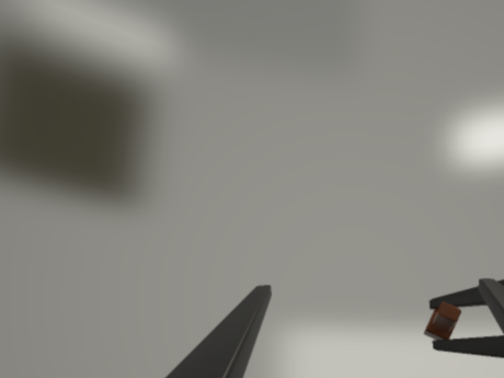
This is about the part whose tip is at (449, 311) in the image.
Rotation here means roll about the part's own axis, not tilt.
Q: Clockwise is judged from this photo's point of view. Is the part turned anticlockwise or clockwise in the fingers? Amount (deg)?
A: 29° clockwise
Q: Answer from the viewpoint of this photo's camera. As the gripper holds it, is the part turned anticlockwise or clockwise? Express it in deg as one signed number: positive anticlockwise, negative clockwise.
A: -29
